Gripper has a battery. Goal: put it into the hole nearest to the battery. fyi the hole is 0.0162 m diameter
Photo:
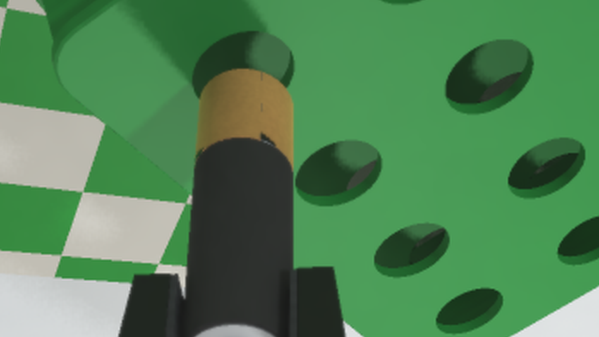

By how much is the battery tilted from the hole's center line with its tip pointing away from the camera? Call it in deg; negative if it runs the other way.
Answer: 9.9
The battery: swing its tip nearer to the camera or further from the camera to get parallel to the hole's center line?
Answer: nearer
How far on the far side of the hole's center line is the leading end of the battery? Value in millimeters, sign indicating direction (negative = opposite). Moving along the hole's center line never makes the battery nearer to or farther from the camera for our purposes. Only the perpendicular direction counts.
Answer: 0.6
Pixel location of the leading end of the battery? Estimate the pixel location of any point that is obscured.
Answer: [246, 107]
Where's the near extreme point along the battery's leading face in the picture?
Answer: [233, 67]
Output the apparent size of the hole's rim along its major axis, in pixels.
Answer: 105
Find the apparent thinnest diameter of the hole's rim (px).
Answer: 80
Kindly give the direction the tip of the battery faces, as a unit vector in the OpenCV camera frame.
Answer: [-0.06, -0.81, 0.58]
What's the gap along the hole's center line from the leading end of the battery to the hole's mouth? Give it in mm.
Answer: 5.9 mm
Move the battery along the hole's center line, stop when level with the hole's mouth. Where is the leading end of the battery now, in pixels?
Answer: [236, 80]
